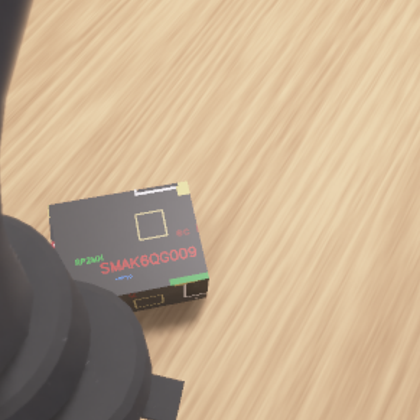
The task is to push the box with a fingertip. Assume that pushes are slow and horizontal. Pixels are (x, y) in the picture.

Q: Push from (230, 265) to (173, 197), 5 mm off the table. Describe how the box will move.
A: It slides, and turns counterclockwise by about 20° (seen from above).
